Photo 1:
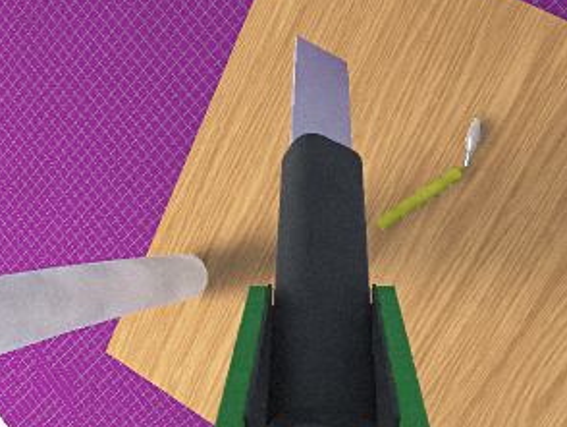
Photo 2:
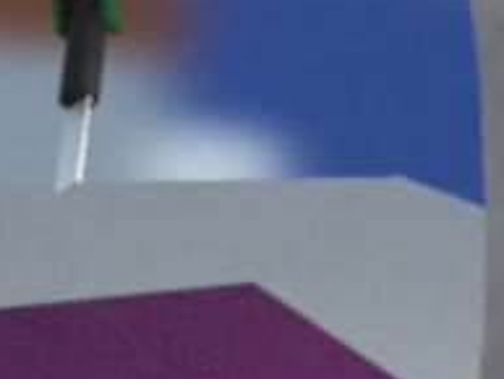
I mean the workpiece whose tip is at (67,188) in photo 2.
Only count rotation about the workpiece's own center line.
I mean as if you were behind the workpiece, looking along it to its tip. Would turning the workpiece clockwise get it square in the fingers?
no
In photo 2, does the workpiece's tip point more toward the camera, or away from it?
toward
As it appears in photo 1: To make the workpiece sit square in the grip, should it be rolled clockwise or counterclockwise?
counterclockwise
